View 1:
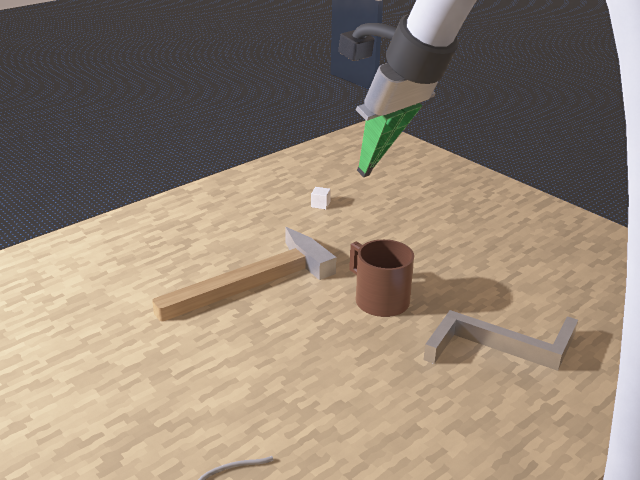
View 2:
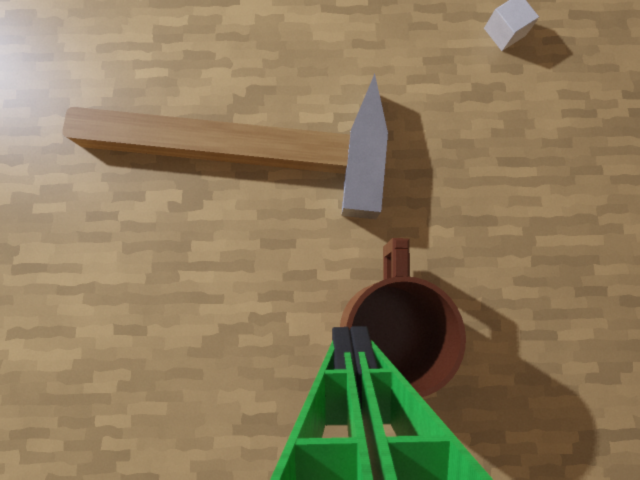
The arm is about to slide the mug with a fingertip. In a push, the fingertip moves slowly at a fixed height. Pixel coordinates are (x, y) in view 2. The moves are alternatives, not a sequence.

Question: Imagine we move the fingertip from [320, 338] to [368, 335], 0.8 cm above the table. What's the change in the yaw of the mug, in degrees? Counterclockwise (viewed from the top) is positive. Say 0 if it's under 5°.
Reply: 25

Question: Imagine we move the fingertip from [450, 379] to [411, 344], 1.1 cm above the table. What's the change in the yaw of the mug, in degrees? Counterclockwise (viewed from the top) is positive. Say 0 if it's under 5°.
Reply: 0

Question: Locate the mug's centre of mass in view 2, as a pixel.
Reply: [393, 324]

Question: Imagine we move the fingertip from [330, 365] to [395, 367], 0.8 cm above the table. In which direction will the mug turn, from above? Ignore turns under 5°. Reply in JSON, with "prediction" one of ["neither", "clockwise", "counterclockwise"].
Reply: {"prediction": "counterclockwise"}

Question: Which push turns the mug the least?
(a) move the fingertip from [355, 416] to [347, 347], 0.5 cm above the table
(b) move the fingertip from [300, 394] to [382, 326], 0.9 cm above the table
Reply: (b)
